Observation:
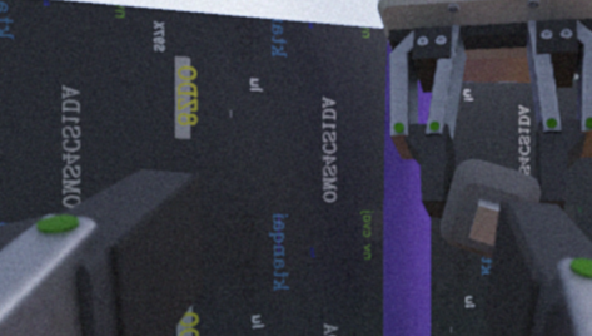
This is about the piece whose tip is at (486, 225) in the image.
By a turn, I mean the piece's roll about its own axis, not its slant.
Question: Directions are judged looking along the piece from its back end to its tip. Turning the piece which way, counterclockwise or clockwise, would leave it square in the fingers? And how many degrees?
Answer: 17° clockwise
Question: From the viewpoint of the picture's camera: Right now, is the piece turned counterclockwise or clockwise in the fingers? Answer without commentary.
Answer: Clockwise
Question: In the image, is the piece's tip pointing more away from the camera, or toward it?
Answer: Toward
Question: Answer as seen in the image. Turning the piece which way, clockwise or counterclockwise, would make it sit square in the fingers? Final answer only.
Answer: Counterclockwise
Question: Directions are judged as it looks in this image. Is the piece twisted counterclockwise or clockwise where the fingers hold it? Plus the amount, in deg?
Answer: 17° clockwise
